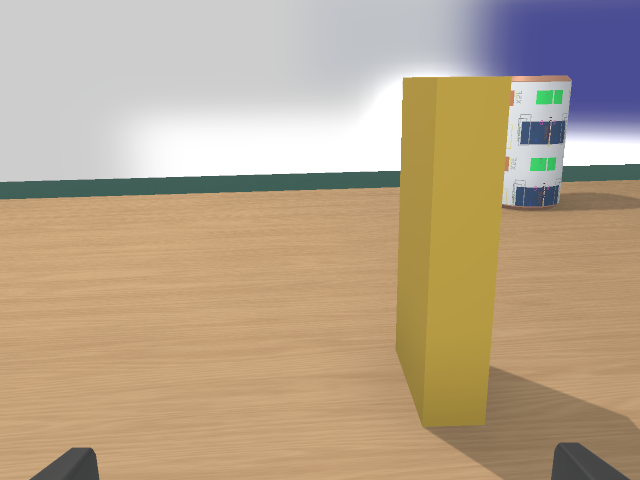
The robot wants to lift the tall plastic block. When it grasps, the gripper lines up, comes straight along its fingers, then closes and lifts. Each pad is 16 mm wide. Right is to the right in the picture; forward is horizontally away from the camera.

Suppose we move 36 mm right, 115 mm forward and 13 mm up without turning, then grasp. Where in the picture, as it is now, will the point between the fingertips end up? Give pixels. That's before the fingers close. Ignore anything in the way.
(419, 240)

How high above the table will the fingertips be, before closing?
64 mm

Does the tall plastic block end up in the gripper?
Yes.
